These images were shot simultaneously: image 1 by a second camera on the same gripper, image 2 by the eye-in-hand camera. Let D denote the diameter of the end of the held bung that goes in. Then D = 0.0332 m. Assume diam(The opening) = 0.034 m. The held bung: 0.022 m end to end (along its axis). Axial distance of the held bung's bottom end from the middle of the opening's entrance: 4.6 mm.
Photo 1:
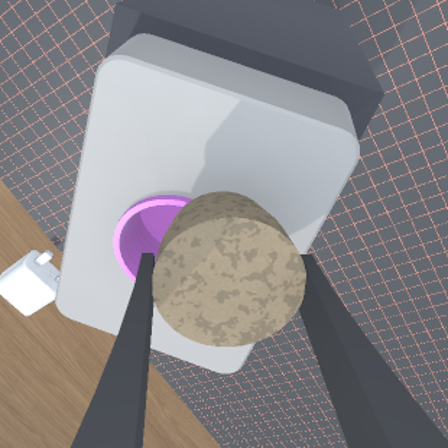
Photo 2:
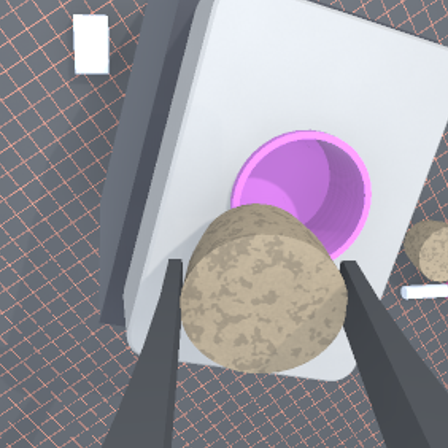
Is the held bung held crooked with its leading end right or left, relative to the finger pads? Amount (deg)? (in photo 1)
0 degrees
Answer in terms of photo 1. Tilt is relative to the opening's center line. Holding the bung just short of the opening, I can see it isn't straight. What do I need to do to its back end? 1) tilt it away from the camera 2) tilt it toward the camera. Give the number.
1
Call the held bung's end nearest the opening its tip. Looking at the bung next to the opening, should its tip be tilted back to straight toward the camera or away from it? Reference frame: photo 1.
Its tip should be tilted back toward the camera.
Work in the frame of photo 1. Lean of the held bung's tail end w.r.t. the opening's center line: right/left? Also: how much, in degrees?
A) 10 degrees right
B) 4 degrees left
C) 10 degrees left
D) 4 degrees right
A
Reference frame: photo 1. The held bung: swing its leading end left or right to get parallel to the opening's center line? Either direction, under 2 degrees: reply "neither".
right
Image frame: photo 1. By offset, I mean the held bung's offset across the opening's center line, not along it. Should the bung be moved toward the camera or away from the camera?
away from the camera
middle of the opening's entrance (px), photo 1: [173, 253]
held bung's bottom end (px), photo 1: [220, 238]
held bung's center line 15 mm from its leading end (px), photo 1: [225, 269]
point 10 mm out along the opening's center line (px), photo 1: [166, 275]
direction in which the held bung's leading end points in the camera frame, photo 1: [0.01, -0.39, 0.92]
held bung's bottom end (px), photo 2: [254, 254]
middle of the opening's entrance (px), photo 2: [303, 204]
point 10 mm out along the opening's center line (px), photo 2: [319, 216]
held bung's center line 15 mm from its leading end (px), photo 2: [260, 289]
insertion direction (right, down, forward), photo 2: [-0.19, -0.27, 0.95]
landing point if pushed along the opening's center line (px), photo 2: [249, 247]
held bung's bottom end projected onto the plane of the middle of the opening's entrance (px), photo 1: [222, 229]
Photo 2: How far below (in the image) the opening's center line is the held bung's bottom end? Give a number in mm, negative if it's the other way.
11
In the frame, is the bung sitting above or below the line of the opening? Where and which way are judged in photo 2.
Below
